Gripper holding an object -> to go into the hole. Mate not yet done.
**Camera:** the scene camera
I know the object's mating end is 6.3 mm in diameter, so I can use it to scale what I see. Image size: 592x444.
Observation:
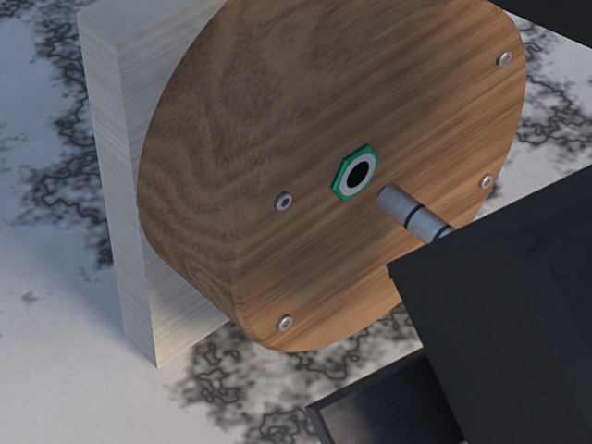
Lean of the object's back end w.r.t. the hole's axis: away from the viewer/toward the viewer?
Away
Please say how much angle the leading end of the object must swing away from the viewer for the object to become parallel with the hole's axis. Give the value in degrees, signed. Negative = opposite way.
3
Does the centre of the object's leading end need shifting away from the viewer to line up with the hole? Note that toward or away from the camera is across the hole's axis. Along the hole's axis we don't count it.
No
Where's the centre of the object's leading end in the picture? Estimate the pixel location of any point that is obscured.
[383, 193]
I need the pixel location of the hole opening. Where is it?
[357, 174]
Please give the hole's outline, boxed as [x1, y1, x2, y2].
[346, 160, 369, 188]
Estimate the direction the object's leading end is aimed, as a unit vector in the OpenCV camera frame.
[-0.69, -0.56, 0.46]
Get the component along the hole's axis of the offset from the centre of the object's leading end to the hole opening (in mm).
6 mm
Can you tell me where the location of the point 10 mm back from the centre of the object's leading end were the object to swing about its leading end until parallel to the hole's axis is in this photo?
[417, 218]
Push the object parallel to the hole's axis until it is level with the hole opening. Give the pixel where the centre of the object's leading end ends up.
[361, 177]
